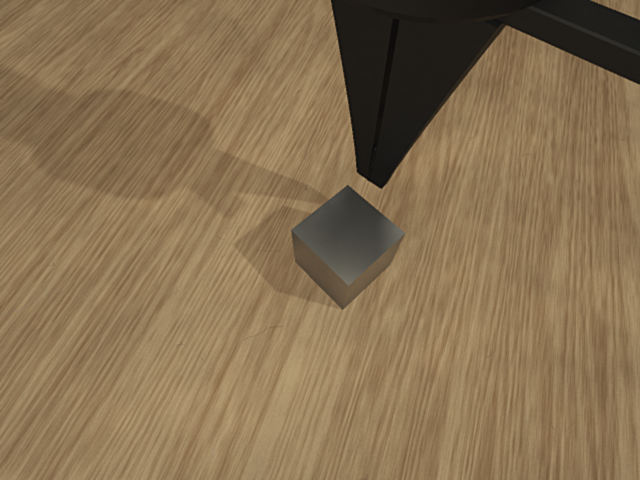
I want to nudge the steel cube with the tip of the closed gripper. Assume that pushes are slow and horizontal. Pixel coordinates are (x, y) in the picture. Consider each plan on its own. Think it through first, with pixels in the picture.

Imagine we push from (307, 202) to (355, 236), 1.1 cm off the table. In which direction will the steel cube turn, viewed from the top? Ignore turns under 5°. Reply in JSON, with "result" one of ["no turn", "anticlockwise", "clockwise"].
Center of mass: (345, 249)
Looking along the push, its line passes 1.3 cm left of the center of mass.
Pushing on the left turns it clockwise.
Answer: {"result": "clockwise"}

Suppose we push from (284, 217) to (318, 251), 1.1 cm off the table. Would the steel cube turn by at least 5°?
Center of mass: (345, 249)
Looking along the push, its line passes 0.8 cm right of the center of mass.
Pushing on the right turns it counterclockwise.
Answer: Yes
